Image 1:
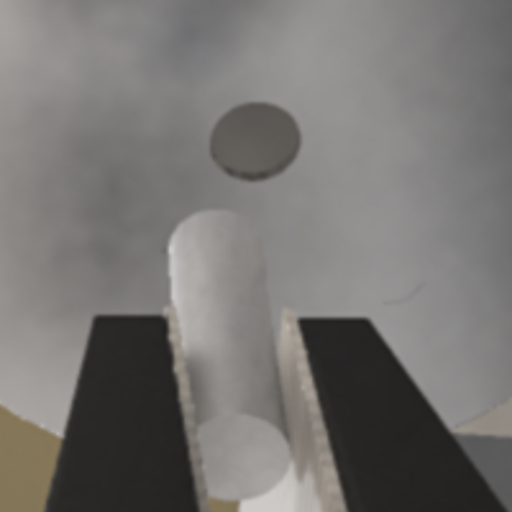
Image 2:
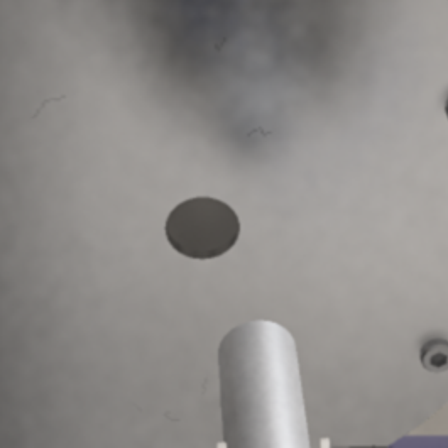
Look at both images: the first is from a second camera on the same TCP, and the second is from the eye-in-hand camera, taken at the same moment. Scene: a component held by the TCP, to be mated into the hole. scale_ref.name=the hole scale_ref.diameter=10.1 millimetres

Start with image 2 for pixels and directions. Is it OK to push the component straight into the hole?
No. Tilt the component's rear end 2.1 degrees left, pivoting on its tip. Shift the component 6.6 mm left and 0.8 mm to the near side. Then push it straight in.
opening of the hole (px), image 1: (255, 142)
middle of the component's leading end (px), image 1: (215, 248)
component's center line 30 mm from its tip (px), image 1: (232, 429)
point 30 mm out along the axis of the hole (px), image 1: (287, 289)
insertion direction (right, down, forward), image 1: [0.05, -0.49, 0.87]
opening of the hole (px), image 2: (202, 228)
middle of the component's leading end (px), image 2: (256, 352)
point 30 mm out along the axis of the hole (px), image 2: (200, 381)
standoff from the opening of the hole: 24.4 mm
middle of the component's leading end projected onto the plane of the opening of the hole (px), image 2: (251, 232)
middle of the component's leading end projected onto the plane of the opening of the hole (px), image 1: (196, 133)
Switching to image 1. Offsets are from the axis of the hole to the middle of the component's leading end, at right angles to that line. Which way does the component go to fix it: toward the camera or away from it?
Away from the camera, 2.5 mm.
